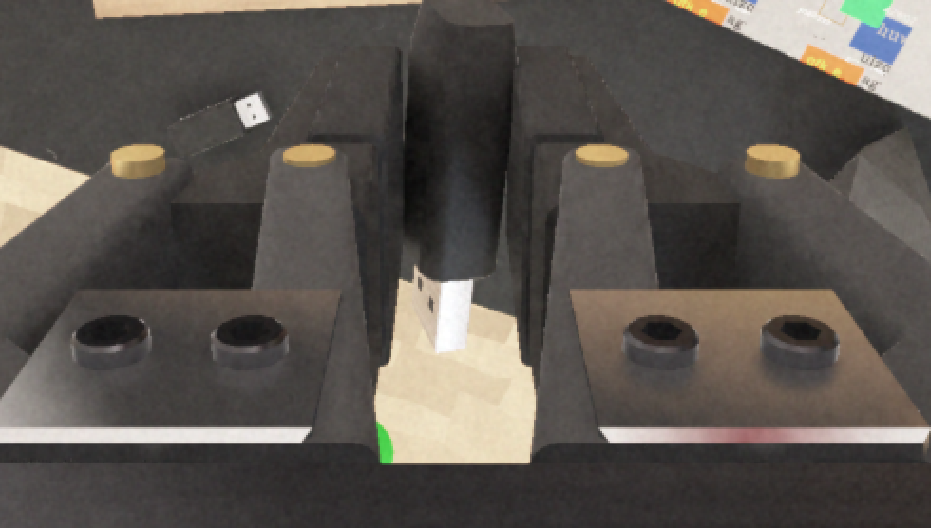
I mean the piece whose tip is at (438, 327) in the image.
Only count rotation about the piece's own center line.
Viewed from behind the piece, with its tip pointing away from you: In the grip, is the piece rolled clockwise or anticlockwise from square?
Anticlockwise
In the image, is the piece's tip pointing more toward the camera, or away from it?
Away
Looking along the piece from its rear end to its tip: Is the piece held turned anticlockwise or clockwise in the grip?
Anticlockwise
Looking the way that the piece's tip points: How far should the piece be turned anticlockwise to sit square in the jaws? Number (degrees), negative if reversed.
-18
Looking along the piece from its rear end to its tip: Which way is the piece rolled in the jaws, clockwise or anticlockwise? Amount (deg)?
Anticlockwise, 18°
